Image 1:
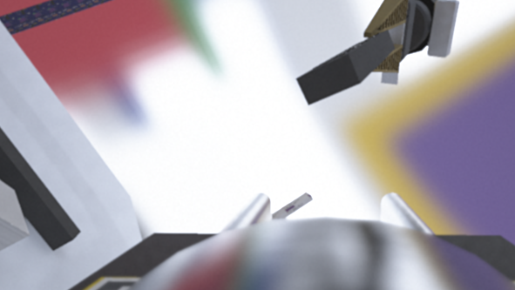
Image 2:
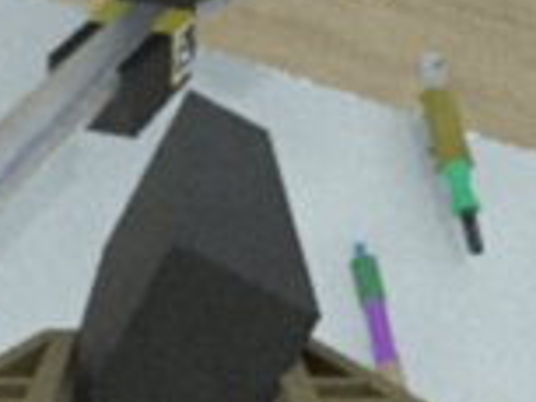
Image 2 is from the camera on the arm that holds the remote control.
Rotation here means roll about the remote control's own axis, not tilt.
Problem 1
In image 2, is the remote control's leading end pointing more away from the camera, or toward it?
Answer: Away
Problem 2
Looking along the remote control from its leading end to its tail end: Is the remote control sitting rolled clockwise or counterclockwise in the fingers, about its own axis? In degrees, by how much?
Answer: Counterclockwise, 28°
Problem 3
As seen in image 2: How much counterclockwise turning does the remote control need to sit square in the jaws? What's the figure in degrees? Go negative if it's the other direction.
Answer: 28
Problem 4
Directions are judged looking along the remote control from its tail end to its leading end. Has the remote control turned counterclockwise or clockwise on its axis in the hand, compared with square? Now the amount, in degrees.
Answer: Clockwise, 28°
